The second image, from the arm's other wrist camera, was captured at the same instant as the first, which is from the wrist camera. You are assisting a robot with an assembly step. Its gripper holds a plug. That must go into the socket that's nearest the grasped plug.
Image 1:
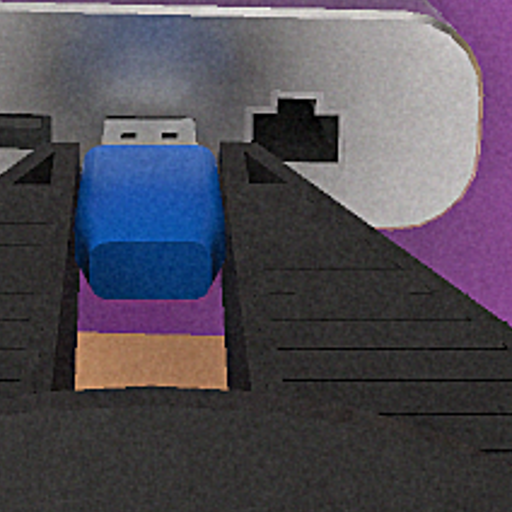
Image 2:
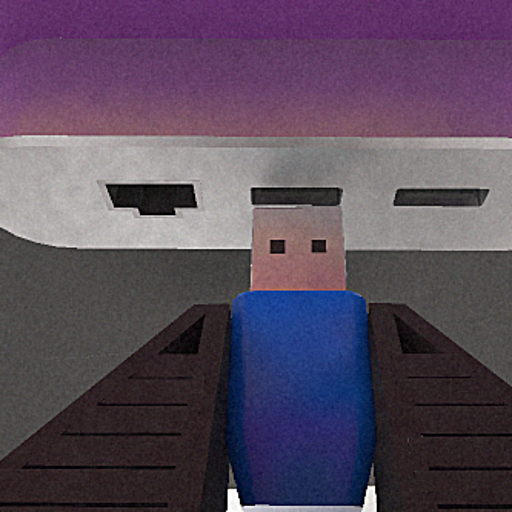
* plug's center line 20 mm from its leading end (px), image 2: (299, 371)
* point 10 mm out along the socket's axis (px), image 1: (150, 167)
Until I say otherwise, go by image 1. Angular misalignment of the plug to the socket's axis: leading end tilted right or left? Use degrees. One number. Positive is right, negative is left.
0.0
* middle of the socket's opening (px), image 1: (150, 134)
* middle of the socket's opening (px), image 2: (296, 196)
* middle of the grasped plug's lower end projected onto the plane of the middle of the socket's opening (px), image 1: (149, 127)
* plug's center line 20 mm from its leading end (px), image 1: (149, 207)
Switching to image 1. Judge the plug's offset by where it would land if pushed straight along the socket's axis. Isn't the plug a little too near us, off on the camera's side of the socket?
Yes
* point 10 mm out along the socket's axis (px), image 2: (297, 267)
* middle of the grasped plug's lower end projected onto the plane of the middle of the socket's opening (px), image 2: (297, 200)
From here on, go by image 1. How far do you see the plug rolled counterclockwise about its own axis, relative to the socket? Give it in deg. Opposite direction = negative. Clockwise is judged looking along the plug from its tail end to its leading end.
+1.6
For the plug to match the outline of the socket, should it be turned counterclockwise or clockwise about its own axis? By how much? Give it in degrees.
1.6° clockwise
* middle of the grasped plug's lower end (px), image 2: (297, 214)
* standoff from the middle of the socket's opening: 2.1 mm
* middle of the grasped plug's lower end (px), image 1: (149, 134)
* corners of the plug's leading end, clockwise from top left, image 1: (104, 118), (193, 118), (193, 150), (104, 150)
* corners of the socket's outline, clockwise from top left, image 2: (250, 187), (343, 187), (340, 205), (251, 205)
